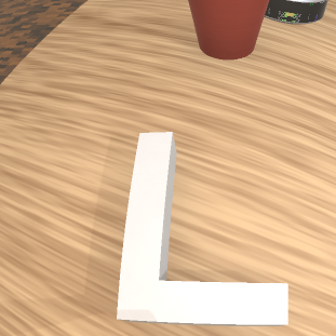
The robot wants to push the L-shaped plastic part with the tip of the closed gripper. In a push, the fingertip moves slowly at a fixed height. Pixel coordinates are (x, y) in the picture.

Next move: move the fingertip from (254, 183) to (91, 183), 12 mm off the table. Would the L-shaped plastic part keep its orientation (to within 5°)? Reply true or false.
false
